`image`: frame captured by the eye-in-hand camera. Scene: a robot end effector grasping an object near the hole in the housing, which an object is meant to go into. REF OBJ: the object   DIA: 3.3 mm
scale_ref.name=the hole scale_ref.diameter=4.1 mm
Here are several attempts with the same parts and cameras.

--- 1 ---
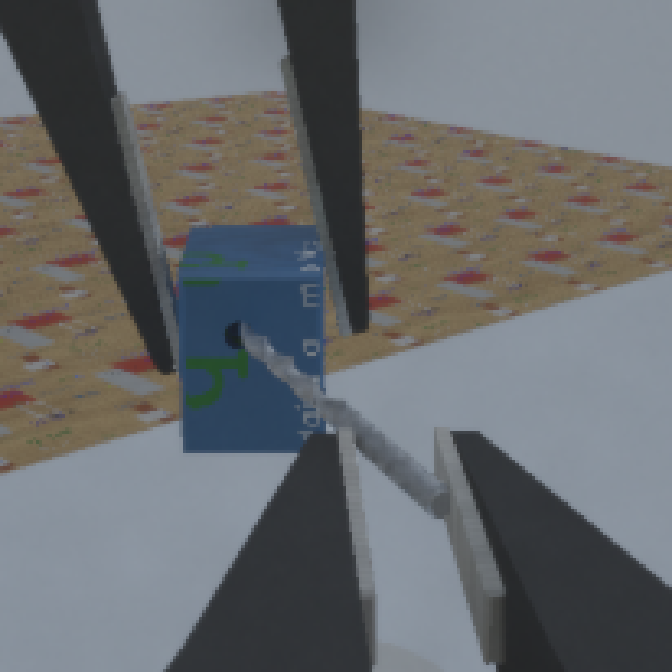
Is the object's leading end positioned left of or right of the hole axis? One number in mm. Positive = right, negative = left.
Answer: 1
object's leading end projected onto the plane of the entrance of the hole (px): [246, 326]
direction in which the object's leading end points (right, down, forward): [-0.38, -0.20, 0.90]

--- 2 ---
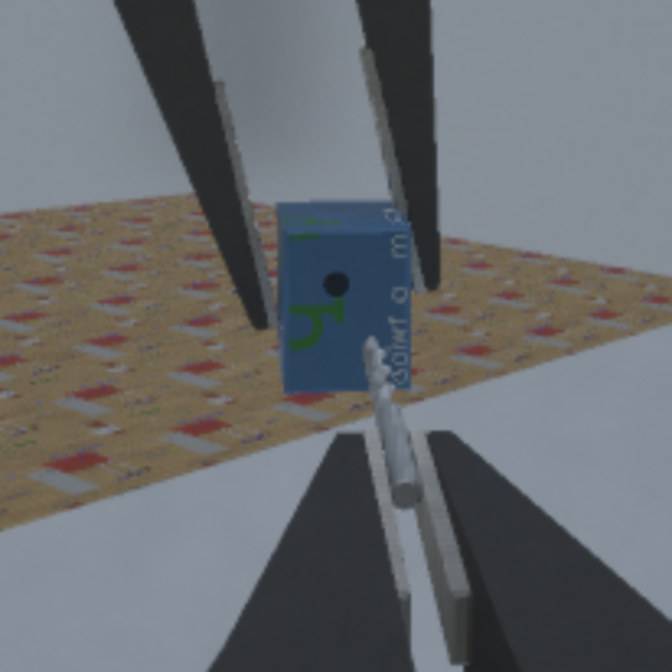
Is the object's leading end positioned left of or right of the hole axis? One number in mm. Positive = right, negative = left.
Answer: 3
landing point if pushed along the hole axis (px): [355, 302]
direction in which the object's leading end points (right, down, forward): [-0.01, -0.13, 0.99]

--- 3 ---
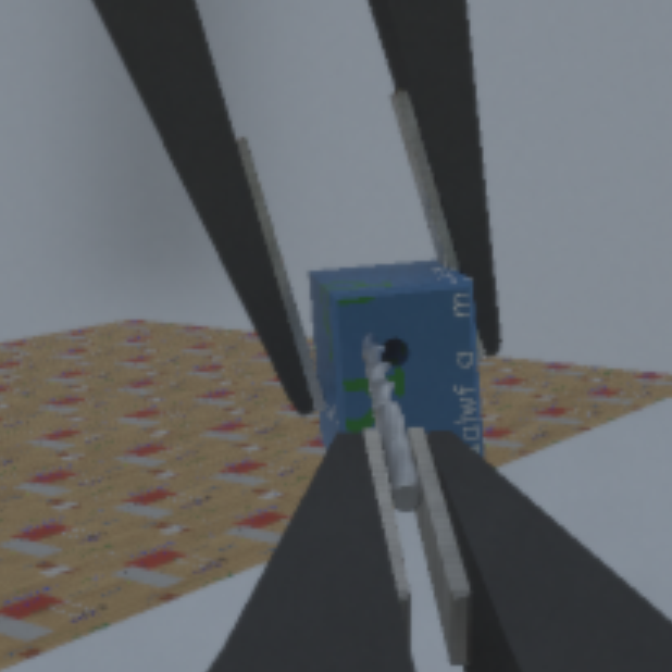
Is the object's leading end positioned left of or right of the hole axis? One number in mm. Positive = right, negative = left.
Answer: -3
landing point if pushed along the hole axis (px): [371, 343]
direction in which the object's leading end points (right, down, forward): [-0.01, -0.14, 0.99]
